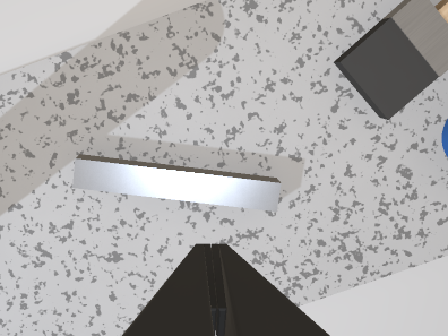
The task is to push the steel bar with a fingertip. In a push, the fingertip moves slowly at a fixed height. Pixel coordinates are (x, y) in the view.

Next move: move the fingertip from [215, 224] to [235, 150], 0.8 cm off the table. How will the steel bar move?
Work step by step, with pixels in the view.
In the view, it goes mostly up.
The center of mass is at [177, 182].
The push's line passes right of the center of mass.
Pushing up, right of the center of mass, turns it counterclockwise.
Answer: It slides, and turns counterclockwise by about 30° (seen from above).
